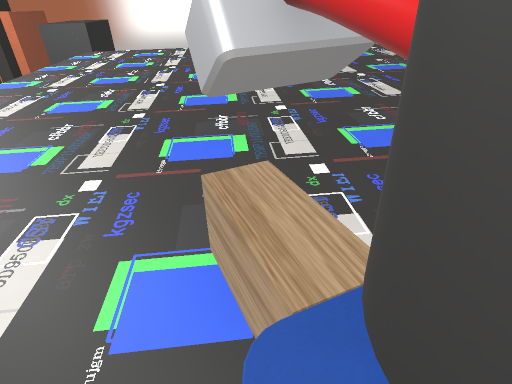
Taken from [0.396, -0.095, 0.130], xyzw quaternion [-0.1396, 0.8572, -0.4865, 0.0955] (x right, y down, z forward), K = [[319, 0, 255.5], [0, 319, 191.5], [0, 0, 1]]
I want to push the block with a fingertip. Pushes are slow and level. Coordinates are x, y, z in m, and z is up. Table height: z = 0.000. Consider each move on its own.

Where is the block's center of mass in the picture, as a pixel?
[276, 256]

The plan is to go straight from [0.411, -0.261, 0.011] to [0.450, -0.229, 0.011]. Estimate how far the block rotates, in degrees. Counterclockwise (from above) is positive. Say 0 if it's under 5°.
30

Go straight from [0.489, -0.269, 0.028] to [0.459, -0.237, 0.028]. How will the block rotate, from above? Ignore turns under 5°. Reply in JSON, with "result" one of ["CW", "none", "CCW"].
{"result": "none"}

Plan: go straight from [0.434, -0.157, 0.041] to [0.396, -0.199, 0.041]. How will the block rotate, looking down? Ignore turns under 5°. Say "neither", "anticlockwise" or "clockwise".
anticlockwise

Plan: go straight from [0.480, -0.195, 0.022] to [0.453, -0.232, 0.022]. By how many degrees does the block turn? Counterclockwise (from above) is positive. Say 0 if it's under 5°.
-28

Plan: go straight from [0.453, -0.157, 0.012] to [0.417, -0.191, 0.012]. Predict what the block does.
It slides, and turns counterclockwise by about 30° (seen from above).

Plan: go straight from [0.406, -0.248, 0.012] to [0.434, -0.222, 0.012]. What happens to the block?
It slides, and turns counterclockwise by about 20° (seen from above).

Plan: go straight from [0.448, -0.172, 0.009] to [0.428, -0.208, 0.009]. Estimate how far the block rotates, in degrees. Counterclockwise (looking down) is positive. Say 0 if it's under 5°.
0

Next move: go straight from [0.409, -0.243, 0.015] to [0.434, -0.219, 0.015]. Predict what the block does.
It slides, and turns counterclockwise by about 20° (seen from above).
